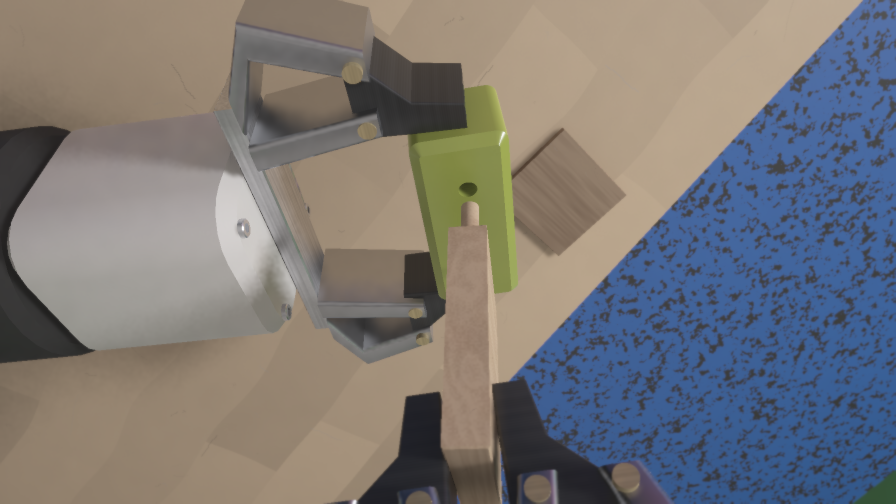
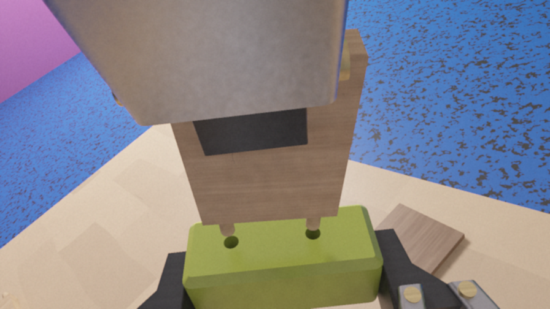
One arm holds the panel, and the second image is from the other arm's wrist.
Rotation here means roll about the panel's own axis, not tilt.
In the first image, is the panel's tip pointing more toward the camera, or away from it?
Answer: Away

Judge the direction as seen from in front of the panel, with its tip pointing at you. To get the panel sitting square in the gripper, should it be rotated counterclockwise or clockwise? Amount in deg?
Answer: 0°
